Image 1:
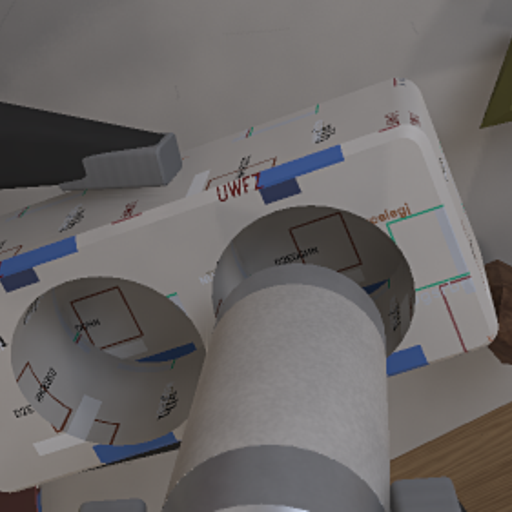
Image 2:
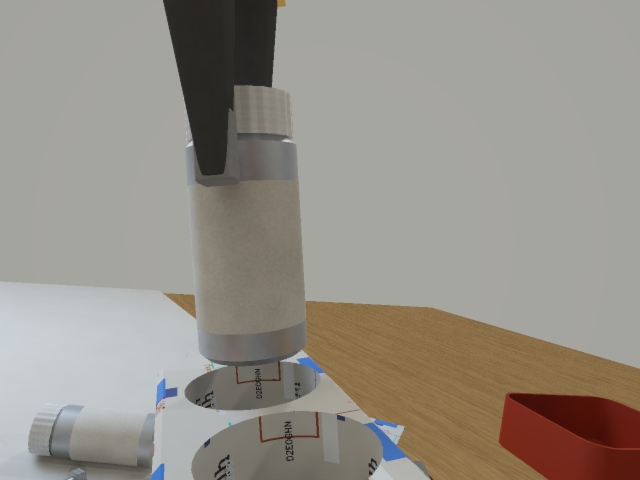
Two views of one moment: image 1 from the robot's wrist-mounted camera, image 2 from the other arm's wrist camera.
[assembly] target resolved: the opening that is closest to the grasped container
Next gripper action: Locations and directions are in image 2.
It's lined up and straight, so guide it straight in.
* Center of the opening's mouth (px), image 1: (313, 297)
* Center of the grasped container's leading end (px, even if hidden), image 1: (300, 332)
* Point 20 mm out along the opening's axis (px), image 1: (307, 358)
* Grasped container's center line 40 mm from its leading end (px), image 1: (281, 491)
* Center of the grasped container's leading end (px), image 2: (254, 350)
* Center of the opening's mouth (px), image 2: (253, 382)
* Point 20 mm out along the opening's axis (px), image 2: (249, 316)
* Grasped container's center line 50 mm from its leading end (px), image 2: (243, 180)
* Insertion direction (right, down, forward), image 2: [0.06, 1.00, 0.07]
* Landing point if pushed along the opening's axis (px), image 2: (256, 384)
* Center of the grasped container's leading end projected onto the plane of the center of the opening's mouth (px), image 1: (304, 303)

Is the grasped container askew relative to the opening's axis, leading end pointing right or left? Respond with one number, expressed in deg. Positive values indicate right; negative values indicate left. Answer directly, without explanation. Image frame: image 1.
0
